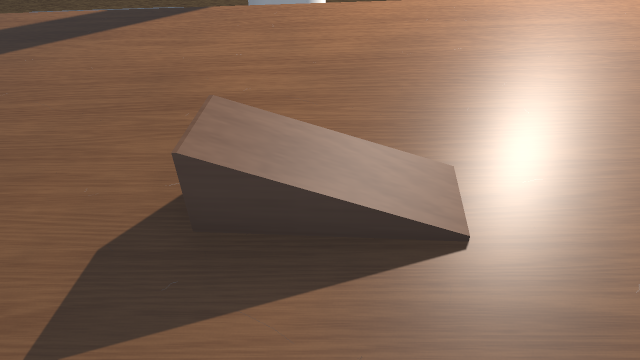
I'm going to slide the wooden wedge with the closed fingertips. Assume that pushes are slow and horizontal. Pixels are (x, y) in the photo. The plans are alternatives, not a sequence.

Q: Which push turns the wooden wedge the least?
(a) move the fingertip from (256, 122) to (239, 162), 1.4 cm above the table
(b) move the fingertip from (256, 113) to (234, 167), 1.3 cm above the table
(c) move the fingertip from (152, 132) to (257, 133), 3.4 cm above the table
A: (c)

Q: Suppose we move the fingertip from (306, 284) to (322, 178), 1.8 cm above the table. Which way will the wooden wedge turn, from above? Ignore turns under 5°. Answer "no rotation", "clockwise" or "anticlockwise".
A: anticlockwise

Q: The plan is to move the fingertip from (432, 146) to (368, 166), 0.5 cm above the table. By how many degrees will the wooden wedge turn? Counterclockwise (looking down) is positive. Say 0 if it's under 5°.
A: -9

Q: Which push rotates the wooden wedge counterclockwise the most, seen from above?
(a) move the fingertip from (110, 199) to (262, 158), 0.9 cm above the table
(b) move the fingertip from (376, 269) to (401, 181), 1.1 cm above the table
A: (b)

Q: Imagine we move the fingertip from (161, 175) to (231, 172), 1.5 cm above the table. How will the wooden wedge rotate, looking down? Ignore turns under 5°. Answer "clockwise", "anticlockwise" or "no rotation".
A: no rotation

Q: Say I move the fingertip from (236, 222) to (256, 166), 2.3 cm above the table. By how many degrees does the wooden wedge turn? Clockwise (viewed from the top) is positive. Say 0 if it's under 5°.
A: 17

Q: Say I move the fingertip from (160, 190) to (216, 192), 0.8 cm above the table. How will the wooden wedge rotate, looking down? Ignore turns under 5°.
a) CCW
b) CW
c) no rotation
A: c

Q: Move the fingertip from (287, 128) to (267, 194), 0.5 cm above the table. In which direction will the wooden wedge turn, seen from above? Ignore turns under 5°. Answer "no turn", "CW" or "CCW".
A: CCW

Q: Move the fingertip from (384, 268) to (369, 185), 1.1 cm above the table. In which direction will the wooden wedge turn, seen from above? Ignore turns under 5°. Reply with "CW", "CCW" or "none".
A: CCW
